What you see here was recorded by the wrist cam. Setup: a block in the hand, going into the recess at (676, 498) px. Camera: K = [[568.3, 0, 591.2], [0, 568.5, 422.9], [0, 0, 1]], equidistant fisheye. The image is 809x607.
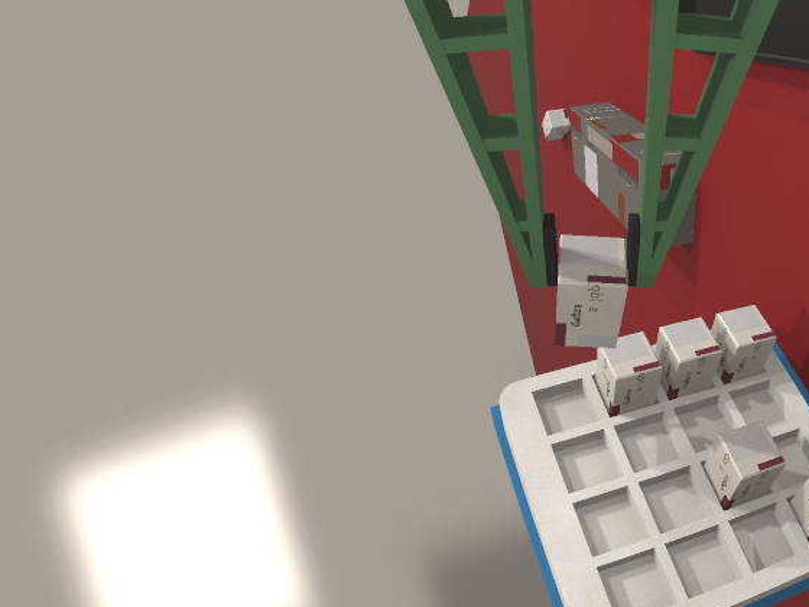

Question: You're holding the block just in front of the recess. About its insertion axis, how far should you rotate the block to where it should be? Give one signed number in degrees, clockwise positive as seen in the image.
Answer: -20°
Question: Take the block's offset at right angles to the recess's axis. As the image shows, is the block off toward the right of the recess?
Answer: No
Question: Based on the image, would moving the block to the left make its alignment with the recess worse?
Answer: Yes
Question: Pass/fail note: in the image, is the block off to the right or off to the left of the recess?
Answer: Off to the left
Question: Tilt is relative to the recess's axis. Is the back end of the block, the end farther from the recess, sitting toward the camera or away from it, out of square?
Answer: Toward the camera
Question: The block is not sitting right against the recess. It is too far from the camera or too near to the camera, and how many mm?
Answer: Too far from the camera, by 24.9 mm.
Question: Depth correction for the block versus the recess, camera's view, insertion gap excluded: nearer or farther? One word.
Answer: nearer
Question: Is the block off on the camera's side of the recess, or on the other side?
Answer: the other side
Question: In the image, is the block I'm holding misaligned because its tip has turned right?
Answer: No
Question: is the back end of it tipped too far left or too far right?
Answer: right
